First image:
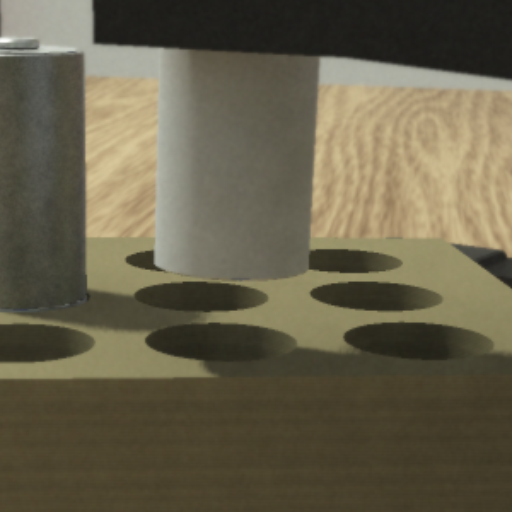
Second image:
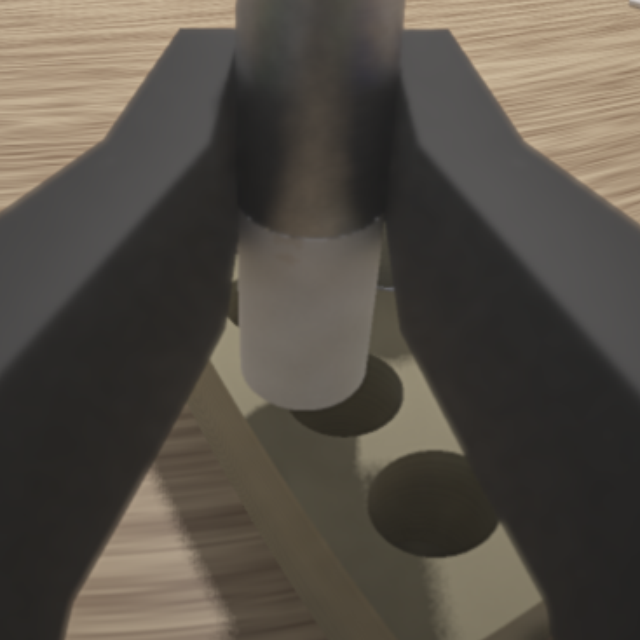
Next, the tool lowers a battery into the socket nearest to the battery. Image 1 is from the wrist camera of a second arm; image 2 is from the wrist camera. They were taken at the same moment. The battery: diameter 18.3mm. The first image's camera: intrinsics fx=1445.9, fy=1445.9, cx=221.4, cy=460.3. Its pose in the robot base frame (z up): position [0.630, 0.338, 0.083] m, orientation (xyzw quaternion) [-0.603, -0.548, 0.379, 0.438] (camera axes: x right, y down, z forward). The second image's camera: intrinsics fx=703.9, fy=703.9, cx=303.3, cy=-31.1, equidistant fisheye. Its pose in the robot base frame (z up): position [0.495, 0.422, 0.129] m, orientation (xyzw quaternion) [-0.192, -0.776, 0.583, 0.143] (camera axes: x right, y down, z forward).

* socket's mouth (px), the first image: x=221, y=341
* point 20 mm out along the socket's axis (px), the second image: x=348, y=305
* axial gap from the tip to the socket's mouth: 11 mm
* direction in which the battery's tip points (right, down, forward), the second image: [-0.03, 0.96, 0.28]
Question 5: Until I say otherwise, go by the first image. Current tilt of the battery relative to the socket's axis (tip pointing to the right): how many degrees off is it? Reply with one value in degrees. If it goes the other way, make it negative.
-1
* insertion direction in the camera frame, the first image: [-0.02, 0.94, 0.33]
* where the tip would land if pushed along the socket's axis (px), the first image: x=229, y=356
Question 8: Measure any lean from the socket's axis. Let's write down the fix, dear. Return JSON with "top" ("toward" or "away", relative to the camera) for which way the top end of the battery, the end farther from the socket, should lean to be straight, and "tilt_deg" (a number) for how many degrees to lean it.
{"top": "toward", "tilt_deg": 2}
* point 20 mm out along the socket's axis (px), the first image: x=224, y=181
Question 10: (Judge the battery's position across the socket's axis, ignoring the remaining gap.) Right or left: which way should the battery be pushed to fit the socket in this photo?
It should be pushed to the left.
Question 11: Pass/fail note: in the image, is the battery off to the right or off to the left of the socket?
Off to the right
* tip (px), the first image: x=231, y=268
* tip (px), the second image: x=303, y=365
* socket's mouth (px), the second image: x=344, y=391
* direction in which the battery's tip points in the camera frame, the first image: [-0.04, 0.95, 0.30]
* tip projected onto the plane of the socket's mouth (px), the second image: x=303, y=408
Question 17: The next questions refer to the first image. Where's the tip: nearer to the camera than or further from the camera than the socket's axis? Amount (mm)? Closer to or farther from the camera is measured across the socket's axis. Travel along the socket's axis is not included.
nearer, 7 mm
